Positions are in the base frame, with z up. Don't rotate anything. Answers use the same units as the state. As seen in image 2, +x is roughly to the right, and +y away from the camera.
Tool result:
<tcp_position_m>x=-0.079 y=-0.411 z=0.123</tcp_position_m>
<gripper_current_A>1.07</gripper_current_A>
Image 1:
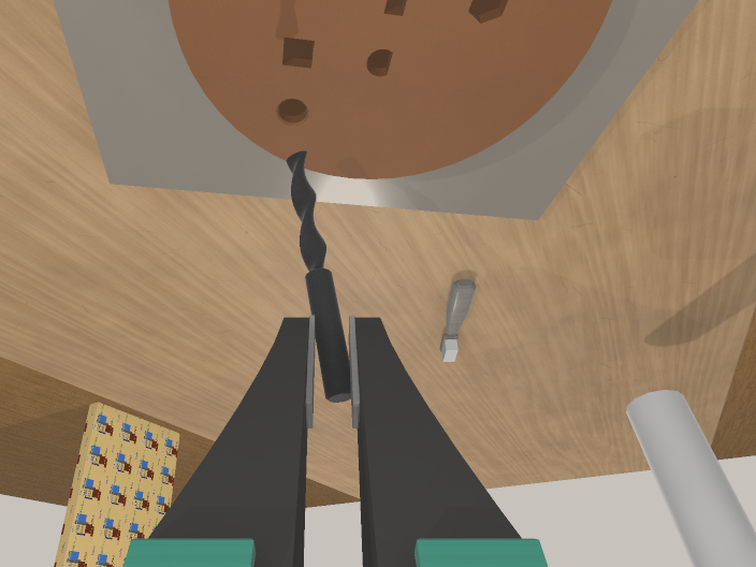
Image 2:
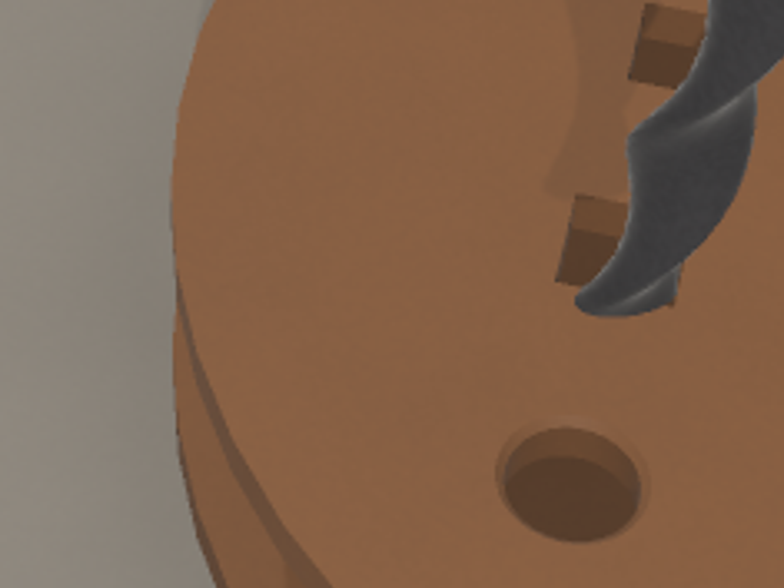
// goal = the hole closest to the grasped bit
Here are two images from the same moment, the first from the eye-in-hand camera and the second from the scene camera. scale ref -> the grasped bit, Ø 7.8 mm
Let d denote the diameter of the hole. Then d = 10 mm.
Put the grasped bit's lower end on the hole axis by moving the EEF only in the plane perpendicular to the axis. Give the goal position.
x=-0.081 y=-0.411 z=0.123
